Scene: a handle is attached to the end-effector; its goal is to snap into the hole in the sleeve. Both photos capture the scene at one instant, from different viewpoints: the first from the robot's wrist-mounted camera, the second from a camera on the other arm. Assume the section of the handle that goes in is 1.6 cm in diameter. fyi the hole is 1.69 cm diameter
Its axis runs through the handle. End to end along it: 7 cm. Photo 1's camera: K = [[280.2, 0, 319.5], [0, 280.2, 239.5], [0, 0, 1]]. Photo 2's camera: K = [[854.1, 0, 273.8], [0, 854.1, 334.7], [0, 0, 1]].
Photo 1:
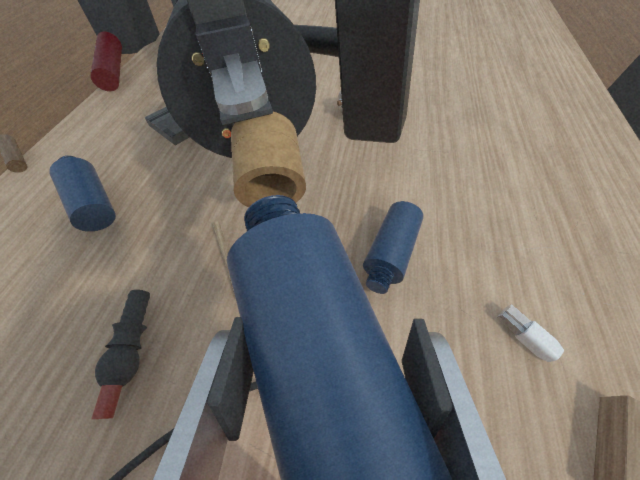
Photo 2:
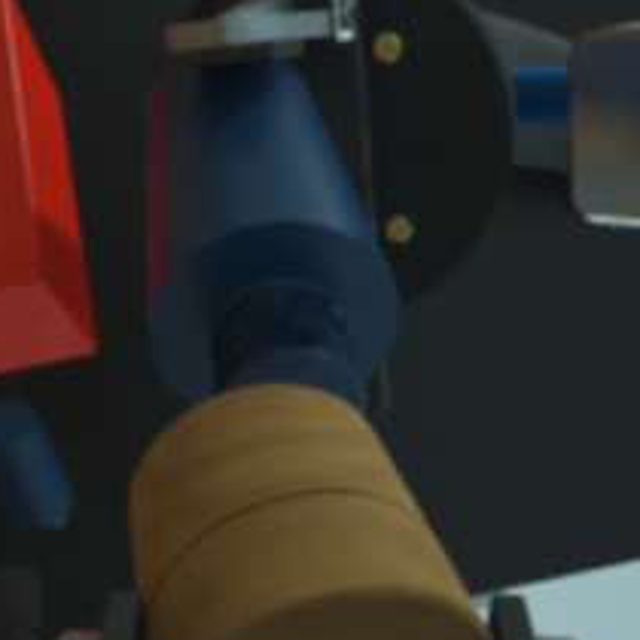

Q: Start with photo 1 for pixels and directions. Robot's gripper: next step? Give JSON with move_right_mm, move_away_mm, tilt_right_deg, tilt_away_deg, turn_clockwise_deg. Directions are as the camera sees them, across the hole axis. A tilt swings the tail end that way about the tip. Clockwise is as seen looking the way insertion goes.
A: {"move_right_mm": 0.9, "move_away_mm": 6.2, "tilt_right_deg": -10, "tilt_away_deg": 7, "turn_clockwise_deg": 0}
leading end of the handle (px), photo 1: (270, 213)
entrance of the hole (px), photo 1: (270, 190)
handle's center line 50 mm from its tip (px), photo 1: (338, 402)
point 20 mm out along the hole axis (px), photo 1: (277, 245)
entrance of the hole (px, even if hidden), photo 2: (260, 496)
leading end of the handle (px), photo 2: (293, 409)
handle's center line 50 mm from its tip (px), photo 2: (242, 174)
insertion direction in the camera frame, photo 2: [0.22, 0.46, -0.86]
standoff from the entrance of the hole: 13 mm
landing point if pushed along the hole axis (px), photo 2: (327, 484)
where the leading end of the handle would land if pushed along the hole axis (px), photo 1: (266, 178)
